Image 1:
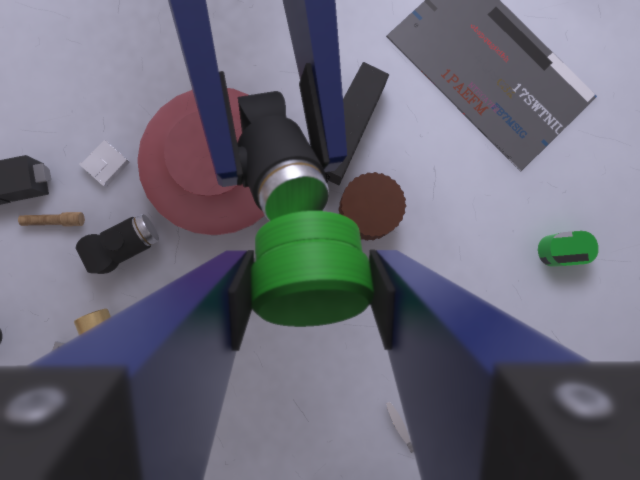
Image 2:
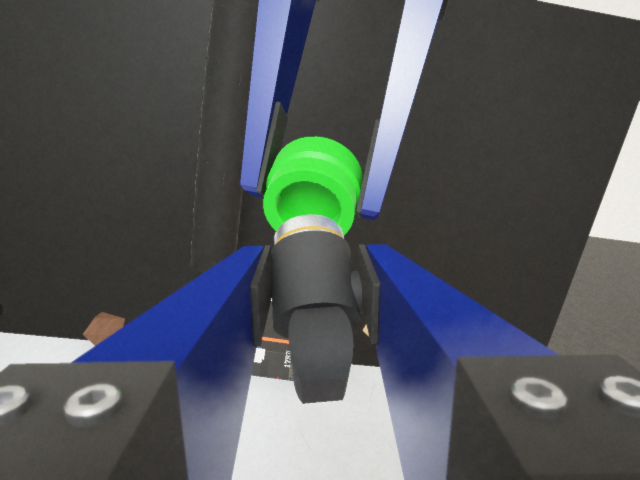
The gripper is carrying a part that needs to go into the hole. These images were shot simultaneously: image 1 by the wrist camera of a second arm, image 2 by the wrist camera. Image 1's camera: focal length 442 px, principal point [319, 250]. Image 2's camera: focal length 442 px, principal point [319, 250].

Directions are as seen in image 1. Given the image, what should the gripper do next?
Tilt the part's back end 14.7° right and 13.5° towards the camera, pivoting on its tip. Move the part 2 mm right. Then push it straight in.
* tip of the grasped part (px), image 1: [297, 202]
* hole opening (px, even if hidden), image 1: [307, 238]
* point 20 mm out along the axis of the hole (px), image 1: [303, 187]
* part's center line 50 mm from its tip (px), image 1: [259, 122]
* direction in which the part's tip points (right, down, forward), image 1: [0.34, 0.72, -0.61]
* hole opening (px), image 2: [308, 210]
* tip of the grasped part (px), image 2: [308, 235]
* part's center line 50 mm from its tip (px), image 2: [322, 380]
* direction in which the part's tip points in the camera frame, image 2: [-0.09, -0.82, 0.56]
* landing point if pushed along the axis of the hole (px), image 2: [314, 211]
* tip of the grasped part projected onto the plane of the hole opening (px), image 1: [300, 239]
